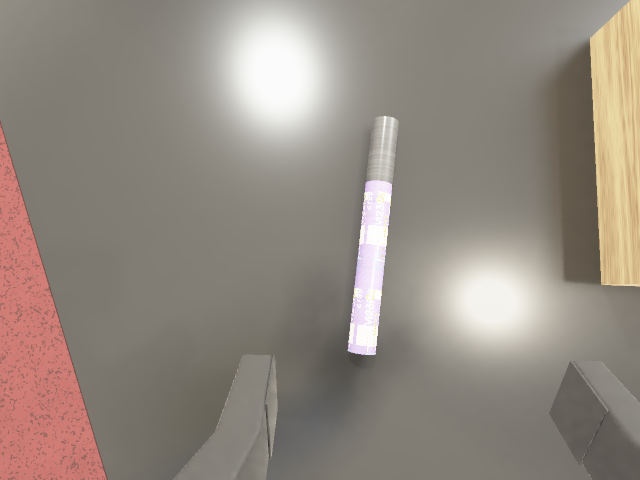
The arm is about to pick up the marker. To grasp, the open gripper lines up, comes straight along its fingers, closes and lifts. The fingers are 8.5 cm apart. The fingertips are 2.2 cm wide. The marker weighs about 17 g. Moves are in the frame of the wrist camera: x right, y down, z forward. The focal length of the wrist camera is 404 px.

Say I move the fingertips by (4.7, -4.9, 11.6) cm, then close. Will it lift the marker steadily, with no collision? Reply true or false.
false

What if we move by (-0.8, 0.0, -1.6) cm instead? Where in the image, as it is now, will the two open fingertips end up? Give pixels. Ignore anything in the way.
(240, 404) and (565, 410)

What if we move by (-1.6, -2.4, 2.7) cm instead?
(241, 291) and (471, 295)

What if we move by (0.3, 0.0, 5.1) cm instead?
(295, 340) and (494, 344)
